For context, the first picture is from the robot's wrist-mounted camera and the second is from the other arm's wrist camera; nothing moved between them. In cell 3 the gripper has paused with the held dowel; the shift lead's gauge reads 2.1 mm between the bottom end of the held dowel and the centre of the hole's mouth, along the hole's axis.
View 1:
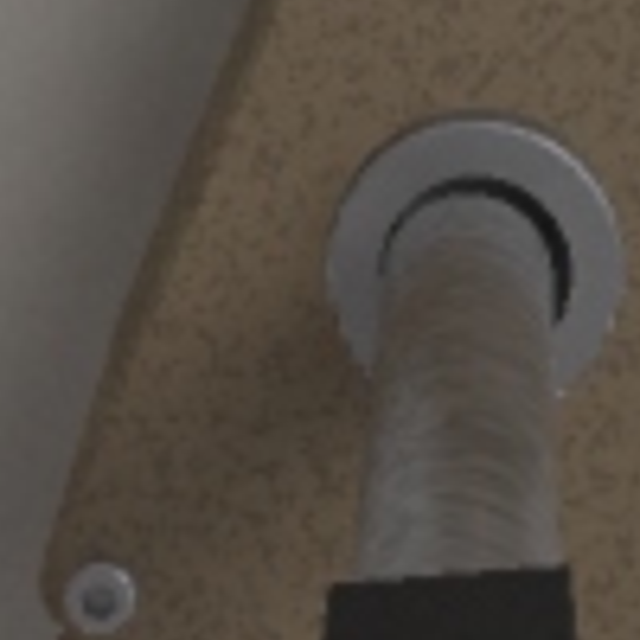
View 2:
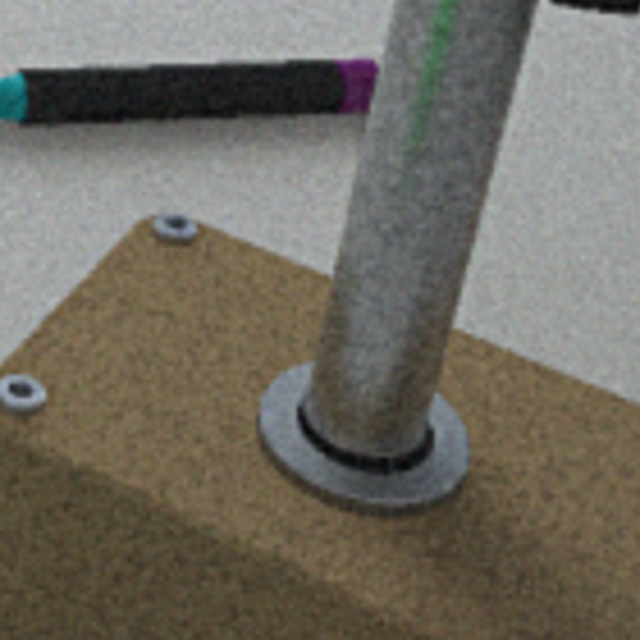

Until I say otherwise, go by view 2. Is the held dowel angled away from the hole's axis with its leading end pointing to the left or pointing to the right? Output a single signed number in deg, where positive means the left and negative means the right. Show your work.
Leading end at [364, 415]
50 mm back along its center line: [455, 44]
If it were straight, that would be at [455, 44]
The difference has a component of 0.0 px to the right
At about 9.95 px/mm, that's 0.0 / 9.95 = 0.0 mm
Its rear end leans asin(0.0 / 50) = 0° that way
So: 0

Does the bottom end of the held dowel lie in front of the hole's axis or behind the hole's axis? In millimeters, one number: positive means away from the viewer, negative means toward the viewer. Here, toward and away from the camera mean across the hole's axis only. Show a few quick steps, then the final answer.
View 2: leading end at [364, 415], hole at [365, 426]
View 1: leading end at [467, 281], hole at [475, 273]
Let g be the gap along the axis, d the offset away from view 2's camera, and s the offset to the right in view 2
s ≈ -0.4 mm
In view 2 it looks 1.2 mm out along the axis: 0.78 g + 0.63 d = 1.2
In view 1 it looks -0.6 mm across the axis (right is positive): 0.99 d - 0.13 s = -0.6
Solving: g = 2.1 mm, d = -0.7 mm
So: -0.7
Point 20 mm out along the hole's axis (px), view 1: [470, 424]
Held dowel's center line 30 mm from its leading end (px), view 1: [457, 527]
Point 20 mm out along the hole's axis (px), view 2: [399, 288]
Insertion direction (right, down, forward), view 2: [-0.09, 0.87, 0.49]
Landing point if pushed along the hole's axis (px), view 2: [361, 428]
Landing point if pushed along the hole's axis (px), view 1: [468, 267]
